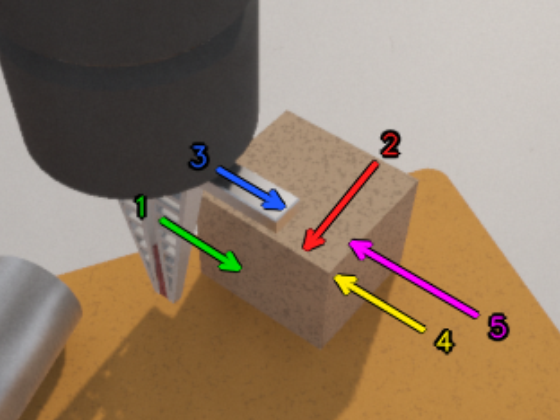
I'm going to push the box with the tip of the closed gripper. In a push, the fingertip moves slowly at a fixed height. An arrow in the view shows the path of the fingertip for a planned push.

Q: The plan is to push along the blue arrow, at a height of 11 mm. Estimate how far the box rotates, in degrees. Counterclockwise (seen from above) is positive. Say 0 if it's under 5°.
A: -13

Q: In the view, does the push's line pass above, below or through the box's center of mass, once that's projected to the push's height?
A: Above it

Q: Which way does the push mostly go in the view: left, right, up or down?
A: right

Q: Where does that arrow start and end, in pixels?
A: From (219, 169) to (281, 206)
